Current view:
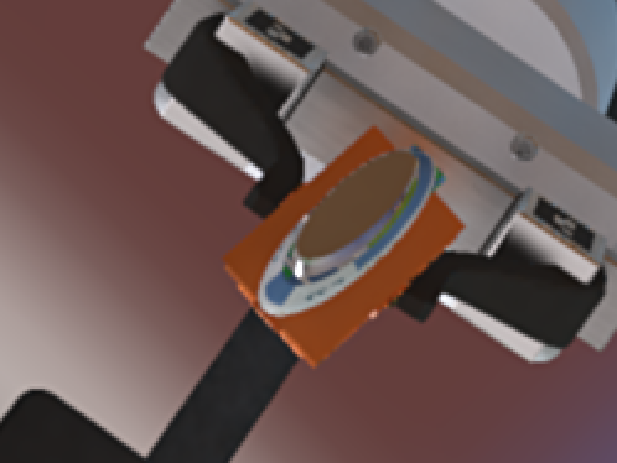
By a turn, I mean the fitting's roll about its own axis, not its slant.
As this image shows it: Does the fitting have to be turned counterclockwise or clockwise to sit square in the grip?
Counterclockwise

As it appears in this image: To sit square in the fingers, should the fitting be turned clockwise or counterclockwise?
Counterclockwise
